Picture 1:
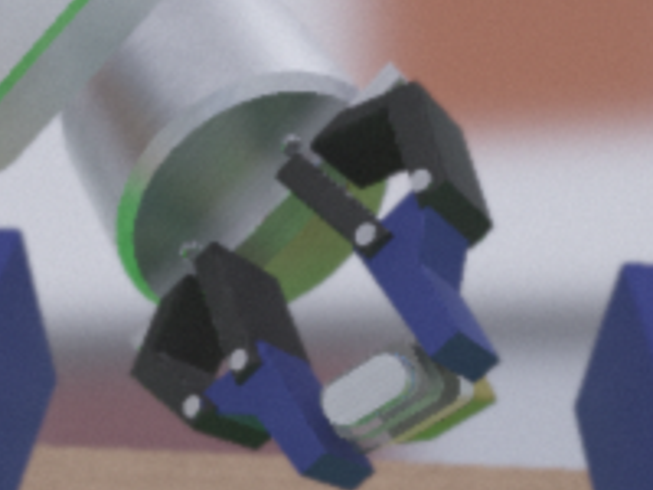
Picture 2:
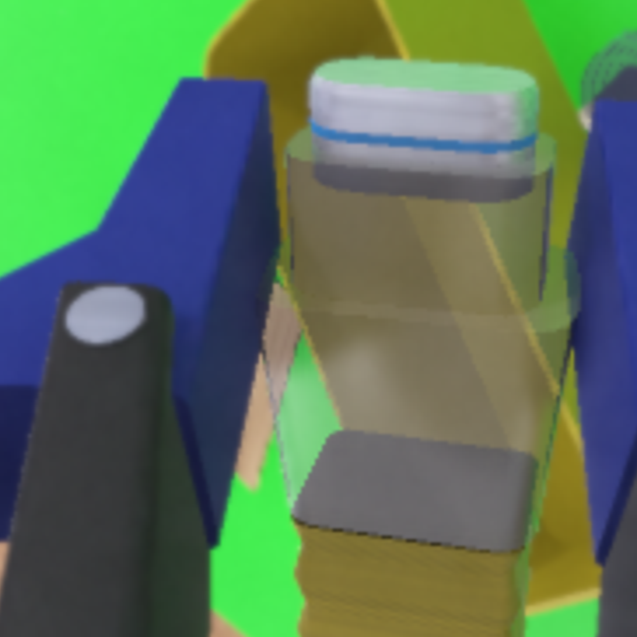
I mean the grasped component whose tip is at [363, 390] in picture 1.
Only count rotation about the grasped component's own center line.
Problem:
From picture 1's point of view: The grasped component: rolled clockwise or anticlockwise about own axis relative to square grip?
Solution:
clockwise
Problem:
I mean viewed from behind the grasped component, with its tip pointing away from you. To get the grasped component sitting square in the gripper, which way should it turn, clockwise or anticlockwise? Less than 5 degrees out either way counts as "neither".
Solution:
clockwise
